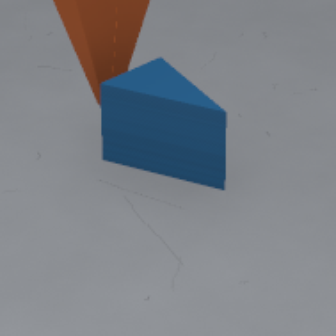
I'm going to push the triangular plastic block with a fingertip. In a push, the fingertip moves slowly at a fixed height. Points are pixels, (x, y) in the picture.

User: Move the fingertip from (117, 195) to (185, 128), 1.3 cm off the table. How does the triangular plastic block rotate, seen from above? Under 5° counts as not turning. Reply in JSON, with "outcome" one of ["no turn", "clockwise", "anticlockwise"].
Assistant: {"outcome": "anticlockwise"}
